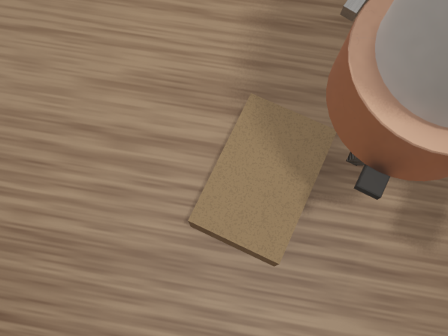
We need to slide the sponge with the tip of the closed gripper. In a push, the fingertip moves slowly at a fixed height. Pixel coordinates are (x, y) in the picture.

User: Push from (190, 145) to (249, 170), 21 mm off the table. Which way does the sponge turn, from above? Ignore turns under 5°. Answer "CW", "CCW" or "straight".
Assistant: straight
